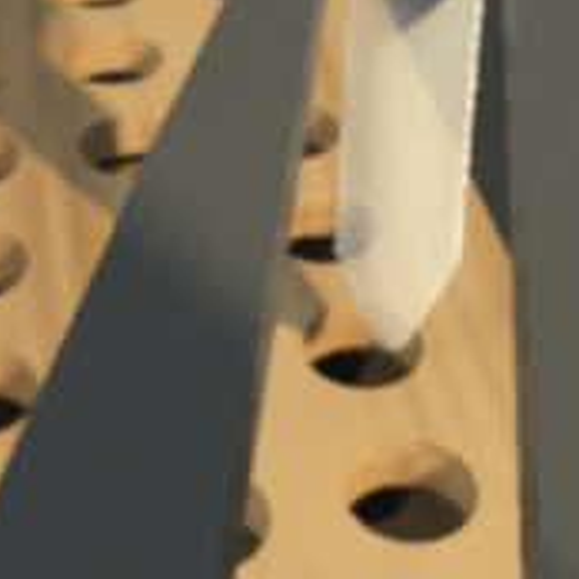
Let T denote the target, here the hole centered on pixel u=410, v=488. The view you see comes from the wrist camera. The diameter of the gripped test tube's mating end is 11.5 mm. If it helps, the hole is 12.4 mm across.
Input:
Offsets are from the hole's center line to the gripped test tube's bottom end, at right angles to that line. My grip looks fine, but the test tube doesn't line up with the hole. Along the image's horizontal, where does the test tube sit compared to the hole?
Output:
To the left of it.
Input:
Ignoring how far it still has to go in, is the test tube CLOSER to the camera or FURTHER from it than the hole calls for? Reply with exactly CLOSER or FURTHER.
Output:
FURTHER
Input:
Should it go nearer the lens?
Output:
Yes
